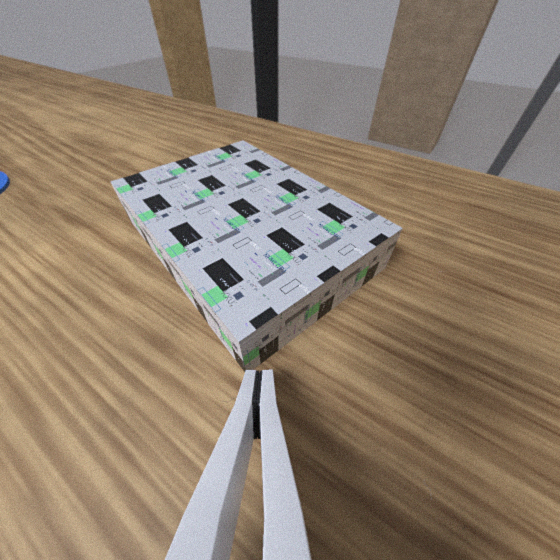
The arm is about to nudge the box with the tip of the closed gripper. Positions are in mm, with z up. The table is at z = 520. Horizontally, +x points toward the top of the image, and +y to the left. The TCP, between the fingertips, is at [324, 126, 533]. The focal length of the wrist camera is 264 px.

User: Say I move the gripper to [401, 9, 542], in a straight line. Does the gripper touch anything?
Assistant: No

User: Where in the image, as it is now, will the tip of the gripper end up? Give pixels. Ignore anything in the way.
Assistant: [427, 274]

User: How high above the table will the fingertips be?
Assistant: 22 mm

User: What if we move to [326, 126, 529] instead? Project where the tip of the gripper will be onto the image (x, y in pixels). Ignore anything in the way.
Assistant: [260, 387]
